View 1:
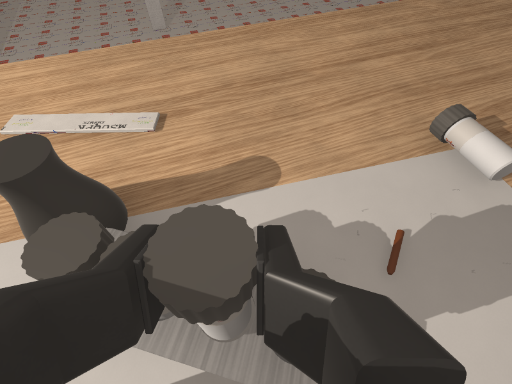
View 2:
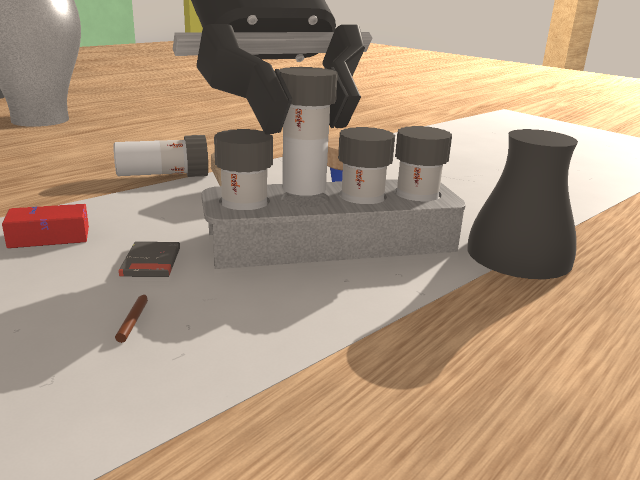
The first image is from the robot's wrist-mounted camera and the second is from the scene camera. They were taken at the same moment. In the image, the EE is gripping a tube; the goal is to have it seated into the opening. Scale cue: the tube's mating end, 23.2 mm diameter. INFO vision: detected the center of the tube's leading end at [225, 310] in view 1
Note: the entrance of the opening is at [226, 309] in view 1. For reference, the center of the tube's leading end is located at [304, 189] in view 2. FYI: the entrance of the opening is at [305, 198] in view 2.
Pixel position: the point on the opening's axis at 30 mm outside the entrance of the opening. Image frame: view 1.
[218, 288]
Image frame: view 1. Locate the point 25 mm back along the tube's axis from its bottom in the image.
[218, 293]
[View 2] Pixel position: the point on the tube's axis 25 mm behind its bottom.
[305, 143]
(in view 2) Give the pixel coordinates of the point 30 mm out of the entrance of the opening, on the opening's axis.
[306, 142]
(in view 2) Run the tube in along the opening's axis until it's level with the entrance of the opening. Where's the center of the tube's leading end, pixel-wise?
[303, 197]
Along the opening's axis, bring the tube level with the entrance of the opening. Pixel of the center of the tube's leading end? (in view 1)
[226, 312]
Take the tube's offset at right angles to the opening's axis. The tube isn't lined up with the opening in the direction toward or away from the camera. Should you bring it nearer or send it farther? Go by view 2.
Nearer
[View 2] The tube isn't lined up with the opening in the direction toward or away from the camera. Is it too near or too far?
Too far
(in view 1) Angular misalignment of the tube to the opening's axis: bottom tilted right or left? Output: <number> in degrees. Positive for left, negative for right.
-0.1
